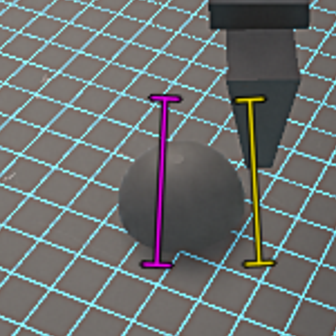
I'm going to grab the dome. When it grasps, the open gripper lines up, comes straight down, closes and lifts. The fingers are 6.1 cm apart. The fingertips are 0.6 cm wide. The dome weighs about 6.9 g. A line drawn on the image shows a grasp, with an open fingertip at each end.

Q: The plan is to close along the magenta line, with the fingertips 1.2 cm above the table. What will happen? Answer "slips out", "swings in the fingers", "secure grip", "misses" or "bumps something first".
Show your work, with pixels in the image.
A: Open fingertips: (165, 98) and (156, 264)
Way in: clear.
The fingers overlap it by 0.6 cm from their tips.
They meet a corner or a slope.
That's too steep for friction to hold.
Answer: slips out
